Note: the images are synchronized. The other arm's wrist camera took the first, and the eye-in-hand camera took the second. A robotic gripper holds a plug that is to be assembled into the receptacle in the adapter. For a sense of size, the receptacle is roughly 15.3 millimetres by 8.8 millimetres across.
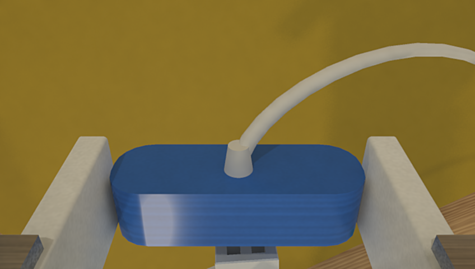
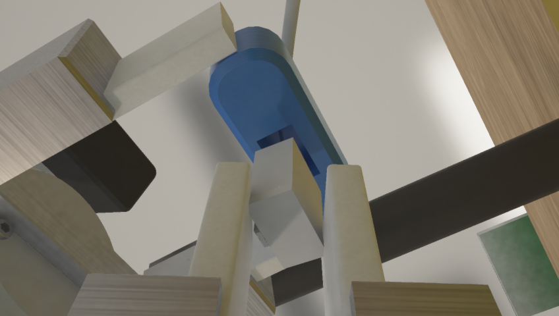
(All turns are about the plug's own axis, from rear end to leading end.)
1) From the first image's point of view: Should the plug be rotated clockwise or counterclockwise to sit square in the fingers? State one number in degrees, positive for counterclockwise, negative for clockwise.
25.4
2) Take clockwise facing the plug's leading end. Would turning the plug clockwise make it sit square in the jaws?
No
